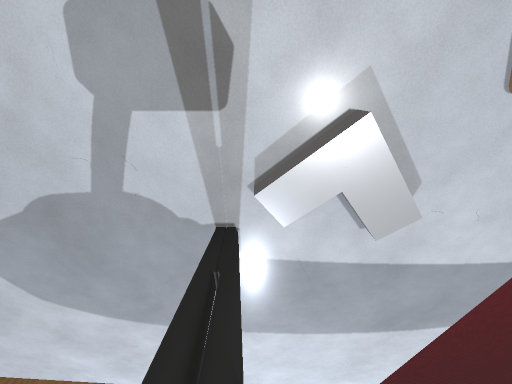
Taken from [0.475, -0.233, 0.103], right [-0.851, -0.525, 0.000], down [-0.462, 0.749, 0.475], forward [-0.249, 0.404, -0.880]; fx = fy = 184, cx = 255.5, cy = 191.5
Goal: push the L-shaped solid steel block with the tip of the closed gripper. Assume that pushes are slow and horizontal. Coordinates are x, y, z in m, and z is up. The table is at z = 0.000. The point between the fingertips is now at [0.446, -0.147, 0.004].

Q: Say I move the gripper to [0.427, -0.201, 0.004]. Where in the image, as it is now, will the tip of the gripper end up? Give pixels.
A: [295, 189]

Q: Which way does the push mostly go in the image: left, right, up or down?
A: right

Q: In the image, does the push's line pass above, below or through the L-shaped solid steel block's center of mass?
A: Above it

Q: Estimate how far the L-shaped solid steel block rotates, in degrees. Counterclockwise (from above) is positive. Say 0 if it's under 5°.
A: -13

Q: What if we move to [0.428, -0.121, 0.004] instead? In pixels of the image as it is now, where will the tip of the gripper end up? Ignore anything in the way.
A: [232, 266]
